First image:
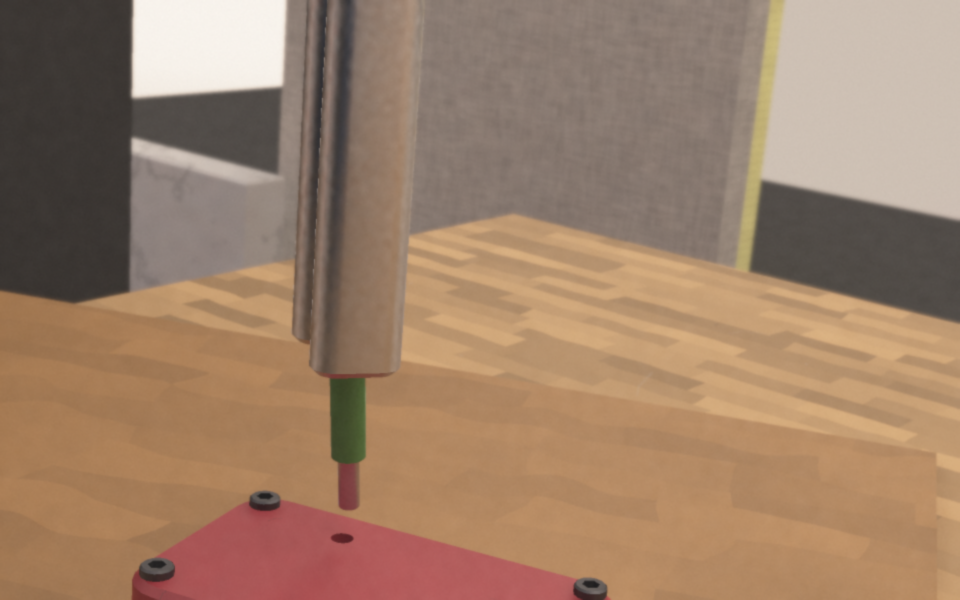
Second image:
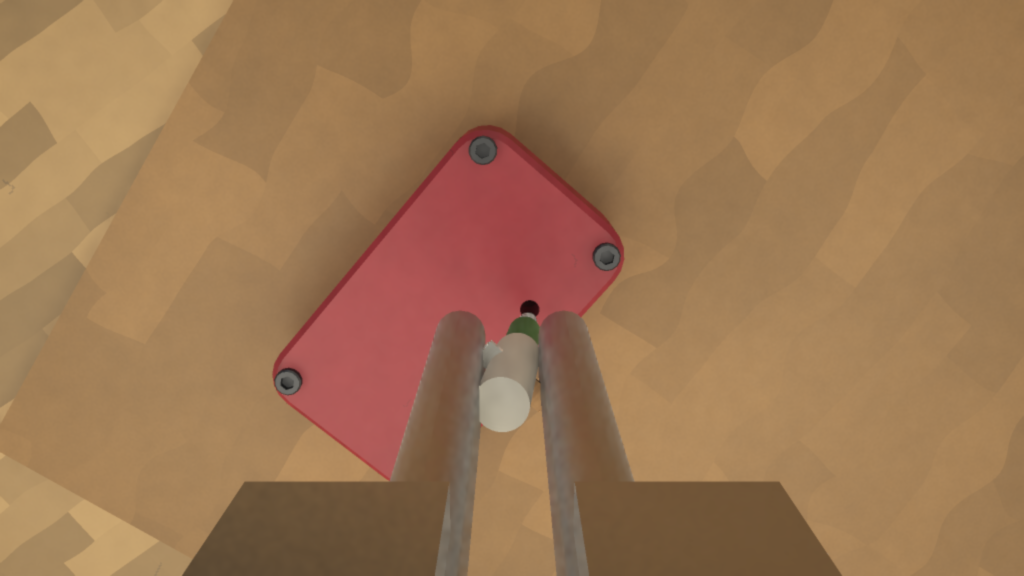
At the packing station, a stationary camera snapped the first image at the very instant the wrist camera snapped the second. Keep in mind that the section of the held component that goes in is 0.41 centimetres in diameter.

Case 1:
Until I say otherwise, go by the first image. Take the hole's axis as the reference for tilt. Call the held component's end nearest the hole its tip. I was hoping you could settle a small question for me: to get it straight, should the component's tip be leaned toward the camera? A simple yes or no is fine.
Yes

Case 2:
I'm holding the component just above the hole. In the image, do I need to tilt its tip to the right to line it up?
No

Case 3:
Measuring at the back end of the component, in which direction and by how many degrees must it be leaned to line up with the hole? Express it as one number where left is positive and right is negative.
-3.5°

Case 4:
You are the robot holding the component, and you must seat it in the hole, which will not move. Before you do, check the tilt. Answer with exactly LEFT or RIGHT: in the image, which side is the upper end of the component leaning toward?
LEFT

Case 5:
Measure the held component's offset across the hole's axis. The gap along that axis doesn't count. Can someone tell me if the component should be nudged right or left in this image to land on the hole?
It should be nudged left.

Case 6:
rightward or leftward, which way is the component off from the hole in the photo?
rightward

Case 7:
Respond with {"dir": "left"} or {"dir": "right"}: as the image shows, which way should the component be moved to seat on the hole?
{"dir": "left"}
